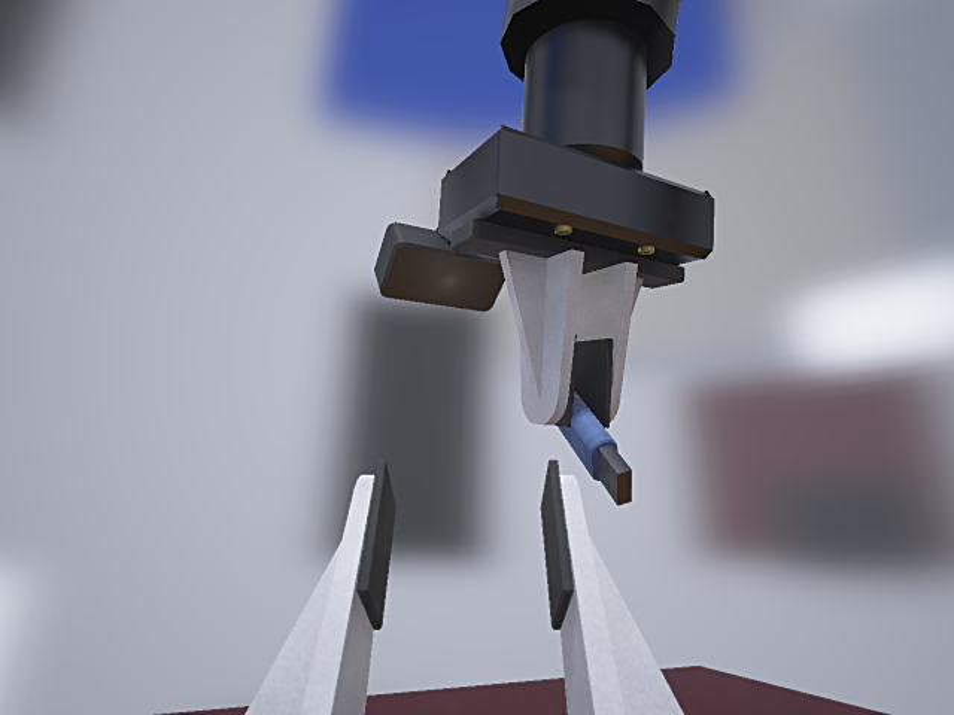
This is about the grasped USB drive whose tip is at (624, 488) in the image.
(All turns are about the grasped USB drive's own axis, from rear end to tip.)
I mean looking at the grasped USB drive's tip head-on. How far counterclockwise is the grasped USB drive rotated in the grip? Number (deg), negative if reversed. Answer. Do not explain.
25
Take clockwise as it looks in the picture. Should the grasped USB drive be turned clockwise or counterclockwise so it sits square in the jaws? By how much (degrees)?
clockwise, 25°
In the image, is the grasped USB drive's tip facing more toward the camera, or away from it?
toward
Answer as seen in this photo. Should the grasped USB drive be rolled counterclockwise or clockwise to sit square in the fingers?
clockwise
